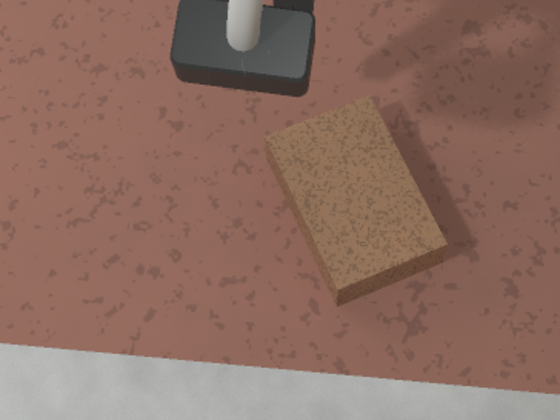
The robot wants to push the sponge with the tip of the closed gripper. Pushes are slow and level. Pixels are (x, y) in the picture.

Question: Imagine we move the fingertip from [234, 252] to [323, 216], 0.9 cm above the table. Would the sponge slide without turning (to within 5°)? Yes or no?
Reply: Yes
